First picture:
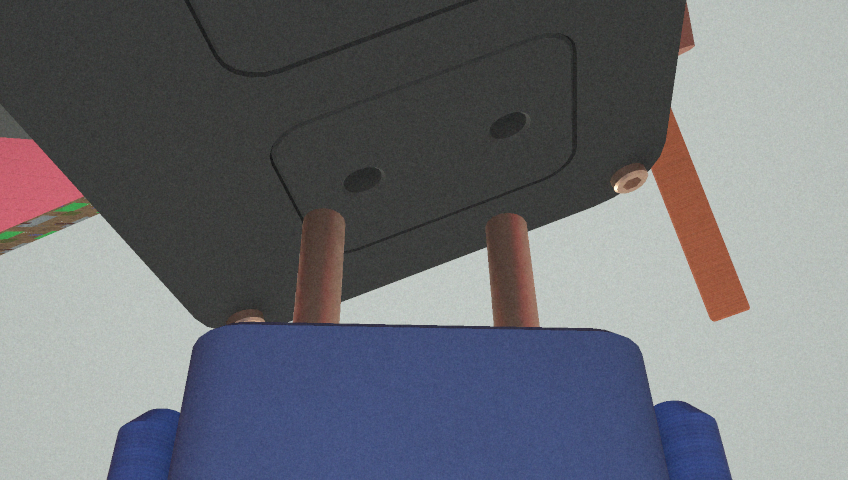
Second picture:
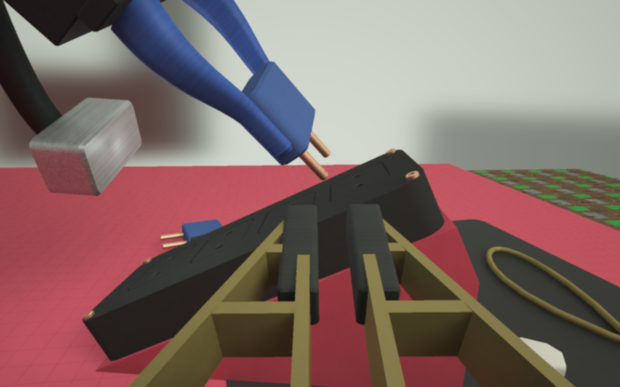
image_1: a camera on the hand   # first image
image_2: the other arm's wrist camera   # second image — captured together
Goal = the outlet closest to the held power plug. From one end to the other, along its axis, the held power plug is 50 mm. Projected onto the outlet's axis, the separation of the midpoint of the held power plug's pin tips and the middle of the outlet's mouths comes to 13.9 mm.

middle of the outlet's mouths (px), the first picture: x=436, y=155
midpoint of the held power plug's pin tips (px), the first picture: x=415, y=221
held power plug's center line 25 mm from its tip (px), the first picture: x=418, y=429
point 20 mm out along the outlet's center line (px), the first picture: x=495, y=291
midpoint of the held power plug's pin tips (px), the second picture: x=326, y=165
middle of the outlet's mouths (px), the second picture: x=357, y=180
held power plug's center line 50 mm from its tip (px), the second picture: x=251, y=83
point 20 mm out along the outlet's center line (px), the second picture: x=340, y=143
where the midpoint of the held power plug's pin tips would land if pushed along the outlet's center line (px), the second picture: x=338, y=191
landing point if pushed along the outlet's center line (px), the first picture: x=376, y=123
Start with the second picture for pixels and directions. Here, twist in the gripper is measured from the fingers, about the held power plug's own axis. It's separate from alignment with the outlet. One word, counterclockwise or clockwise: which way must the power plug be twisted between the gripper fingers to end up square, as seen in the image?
counterclockwise
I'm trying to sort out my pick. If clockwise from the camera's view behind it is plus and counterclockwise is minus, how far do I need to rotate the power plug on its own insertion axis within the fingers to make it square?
-3°
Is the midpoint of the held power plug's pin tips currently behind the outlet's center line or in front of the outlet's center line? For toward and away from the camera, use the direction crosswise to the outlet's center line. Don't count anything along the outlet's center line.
in front
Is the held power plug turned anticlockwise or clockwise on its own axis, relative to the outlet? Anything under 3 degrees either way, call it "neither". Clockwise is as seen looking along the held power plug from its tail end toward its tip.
clockwise
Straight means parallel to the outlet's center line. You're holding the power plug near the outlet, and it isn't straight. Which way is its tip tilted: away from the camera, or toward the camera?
away
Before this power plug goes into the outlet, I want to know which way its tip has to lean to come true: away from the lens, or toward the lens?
Toward the lens
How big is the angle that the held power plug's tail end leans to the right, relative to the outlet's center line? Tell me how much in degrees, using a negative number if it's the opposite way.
-15
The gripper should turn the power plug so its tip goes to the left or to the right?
So the tip goes to the left.
